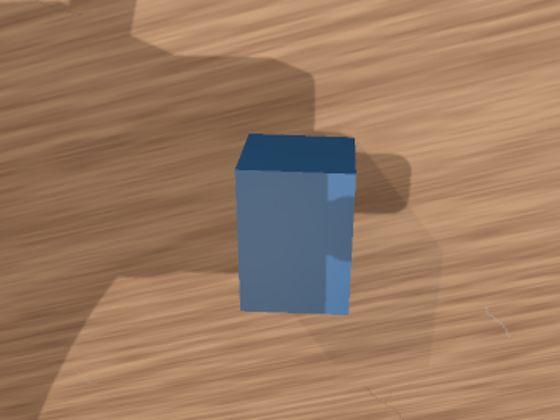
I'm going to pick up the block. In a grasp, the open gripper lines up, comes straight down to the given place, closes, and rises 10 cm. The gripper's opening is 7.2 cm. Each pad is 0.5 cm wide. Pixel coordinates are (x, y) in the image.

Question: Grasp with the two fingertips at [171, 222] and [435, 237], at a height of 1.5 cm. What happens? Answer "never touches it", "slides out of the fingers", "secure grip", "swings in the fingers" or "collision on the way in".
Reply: secure grip
